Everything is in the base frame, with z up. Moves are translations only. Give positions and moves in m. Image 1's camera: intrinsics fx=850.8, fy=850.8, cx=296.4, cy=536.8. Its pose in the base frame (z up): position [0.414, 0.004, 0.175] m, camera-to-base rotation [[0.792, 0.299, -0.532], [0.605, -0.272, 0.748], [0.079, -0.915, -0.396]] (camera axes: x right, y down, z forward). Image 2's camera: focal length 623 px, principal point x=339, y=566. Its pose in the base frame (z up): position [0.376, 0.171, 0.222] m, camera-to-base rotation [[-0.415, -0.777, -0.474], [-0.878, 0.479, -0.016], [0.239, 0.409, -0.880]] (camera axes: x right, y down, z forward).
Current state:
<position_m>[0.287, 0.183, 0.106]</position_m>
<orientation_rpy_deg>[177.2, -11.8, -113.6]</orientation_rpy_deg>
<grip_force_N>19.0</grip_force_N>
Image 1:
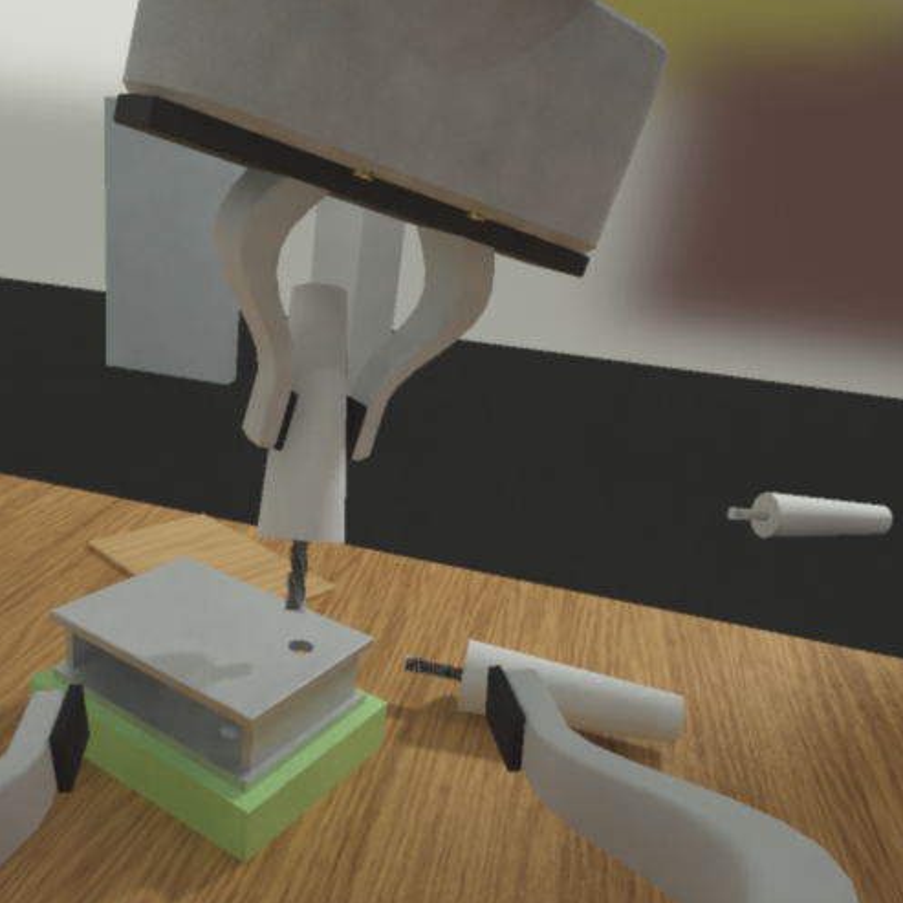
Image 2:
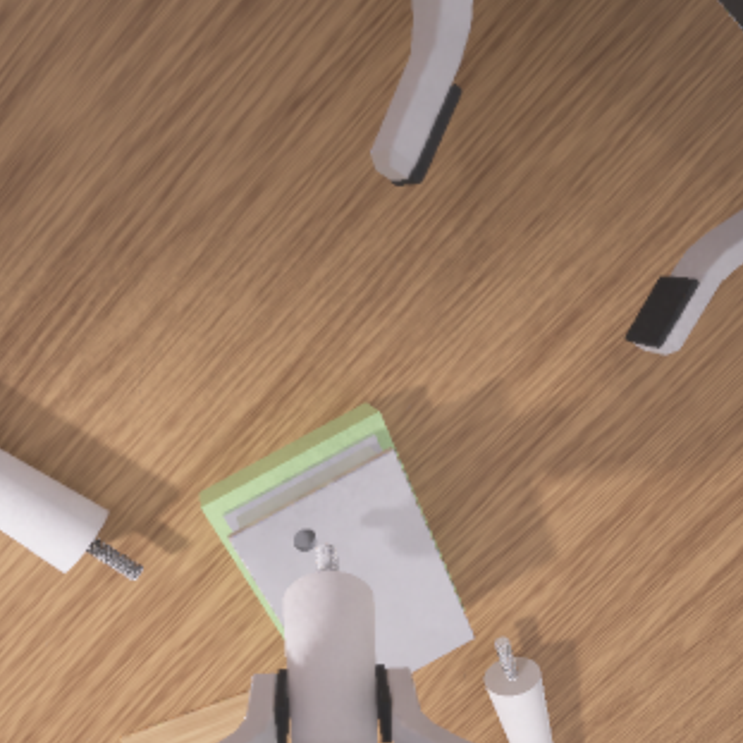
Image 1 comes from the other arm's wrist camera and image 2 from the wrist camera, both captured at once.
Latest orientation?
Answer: [177.2, -11.8, -113.6]
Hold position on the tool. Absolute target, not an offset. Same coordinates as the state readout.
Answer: [0.287, 0.183, 0.106]
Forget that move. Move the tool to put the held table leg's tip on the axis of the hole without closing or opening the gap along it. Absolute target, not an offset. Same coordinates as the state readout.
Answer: [0.287, 0.187, 0.106]
